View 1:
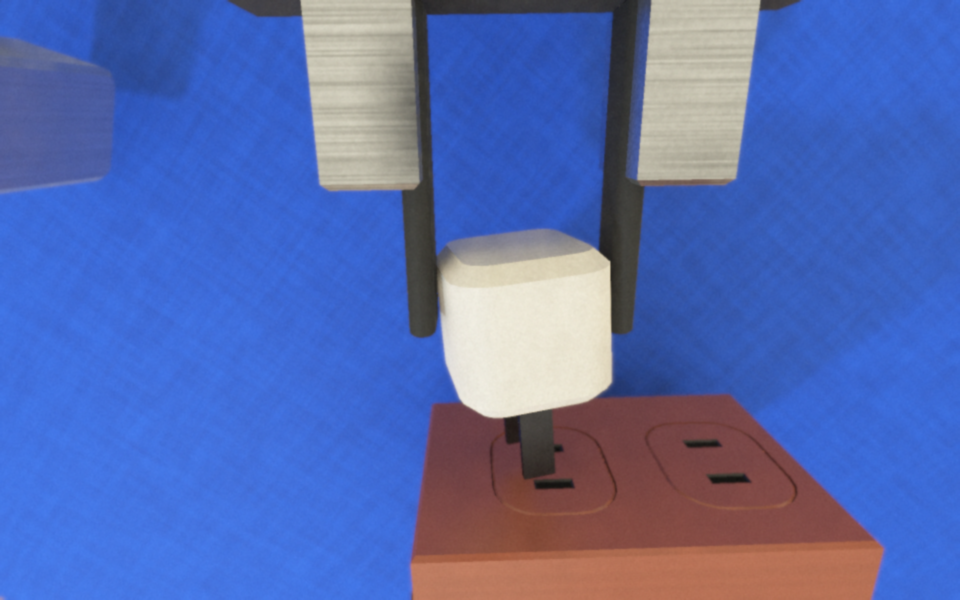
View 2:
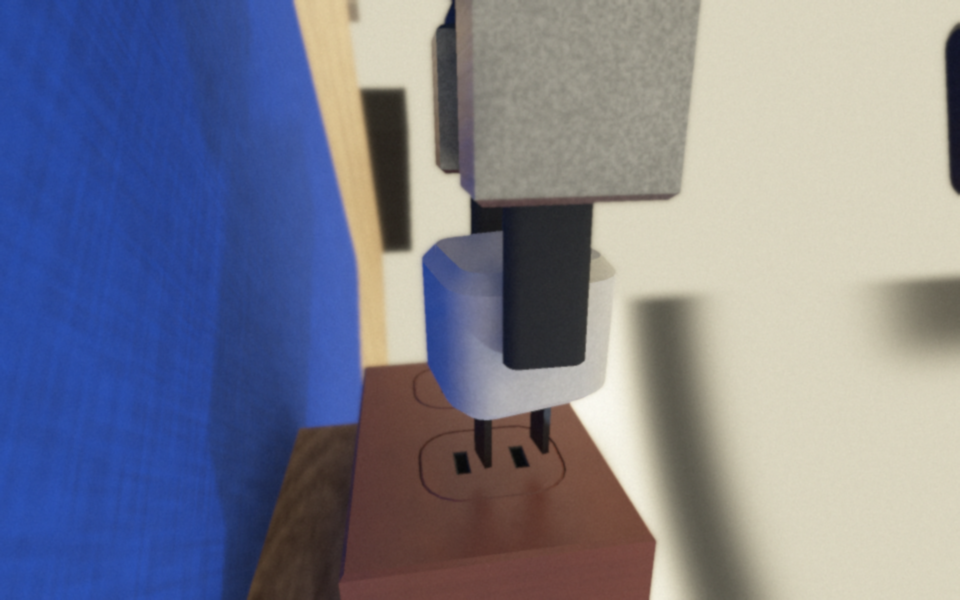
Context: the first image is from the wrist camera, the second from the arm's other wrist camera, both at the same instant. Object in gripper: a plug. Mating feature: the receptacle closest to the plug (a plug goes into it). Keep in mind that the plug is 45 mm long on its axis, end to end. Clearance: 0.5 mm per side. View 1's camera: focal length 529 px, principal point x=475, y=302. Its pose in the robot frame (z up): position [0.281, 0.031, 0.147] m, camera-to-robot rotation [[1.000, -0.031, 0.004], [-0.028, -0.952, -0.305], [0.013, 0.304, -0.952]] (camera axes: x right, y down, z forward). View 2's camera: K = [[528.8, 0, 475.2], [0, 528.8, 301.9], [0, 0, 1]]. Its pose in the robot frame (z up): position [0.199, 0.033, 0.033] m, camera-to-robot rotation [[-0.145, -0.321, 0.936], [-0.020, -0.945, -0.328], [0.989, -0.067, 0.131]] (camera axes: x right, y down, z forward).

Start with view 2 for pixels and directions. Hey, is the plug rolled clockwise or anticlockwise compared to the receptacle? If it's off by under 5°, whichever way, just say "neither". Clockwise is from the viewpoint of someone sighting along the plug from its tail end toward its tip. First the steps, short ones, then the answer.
Across its tip, its midline runs from x=479, y=460 to x=542, y=445
Matched to the receptacle, that would run from x=477, y=456 to x=544, y=449
So it's rolled about 11° anticlockwise
=> anticlockwise
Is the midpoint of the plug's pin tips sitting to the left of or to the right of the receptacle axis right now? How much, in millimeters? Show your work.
Tip at x=511, y=452, receptacle at x=490, y=459
Gap along the axis ≈ 4.6 mm
Pushed straight in, it lands at x=511, y=471
Its miss has a component of 20.8 px to the right
Scale that way ≈ 4.64 px/mm
Offset = 20.8 / 4.64 = 4.5 mm
=> right, 4.5 mm
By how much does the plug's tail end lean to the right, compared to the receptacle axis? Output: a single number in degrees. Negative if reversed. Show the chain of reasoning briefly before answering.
Tip at x=511, y=452
10 mm back along its center line: x=512, y=412
If it were straight, that would be at x=511, y=410
The difference has a component of 0.6 px to the right
At about 4.95 px/mm, that's 0.6 / 4.95 = 0.1 mm
Its tail end leans asin(0.1 / 10) = 1° that way, so its tip points to the left
=> 1
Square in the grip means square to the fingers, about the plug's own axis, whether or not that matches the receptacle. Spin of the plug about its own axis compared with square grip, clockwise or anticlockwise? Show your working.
Across its tip, its midline runs from x=479, y=460 to x=542, y=445
Square in the fingers, that would run from x=477, y=456 to x=544, y=449
So it's rolled about 11° anticlockwise
=> anticlockwise
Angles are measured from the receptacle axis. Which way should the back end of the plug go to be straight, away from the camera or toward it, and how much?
Away from the camera, 4 degrees.
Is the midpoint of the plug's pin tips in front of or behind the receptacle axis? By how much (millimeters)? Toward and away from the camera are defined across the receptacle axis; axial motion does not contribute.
in front, 4.0 mm
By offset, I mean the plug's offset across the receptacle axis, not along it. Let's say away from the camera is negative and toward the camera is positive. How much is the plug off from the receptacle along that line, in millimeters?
+4.0 mm
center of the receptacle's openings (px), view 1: x=549, y=465
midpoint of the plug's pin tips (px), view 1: x=529, y=457
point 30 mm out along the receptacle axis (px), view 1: x=551, y=335
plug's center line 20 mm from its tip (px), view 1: x=523, y=369
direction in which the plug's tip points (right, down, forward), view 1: [0.09, 0.95, 0.30]
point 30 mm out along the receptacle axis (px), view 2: x=488, y=333
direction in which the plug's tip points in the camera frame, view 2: [0.01, 0.92, 0.39]
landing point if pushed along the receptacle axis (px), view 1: x=529, y=476
